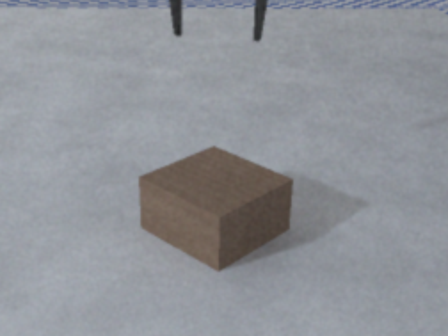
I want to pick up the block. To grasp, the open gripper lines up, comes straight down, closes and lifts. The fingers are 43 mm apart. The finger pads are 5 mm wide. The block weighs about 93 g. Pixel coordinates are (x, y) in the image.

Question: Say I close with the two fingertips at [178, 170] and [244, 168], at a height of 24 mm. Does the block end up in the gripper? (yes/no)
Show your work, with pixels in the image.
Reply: Way in: clear.
The fingers overlap it by 12 mm from their tips.
They meet a corner or a slope.
That's too steep for friction to hold.
Answer: no
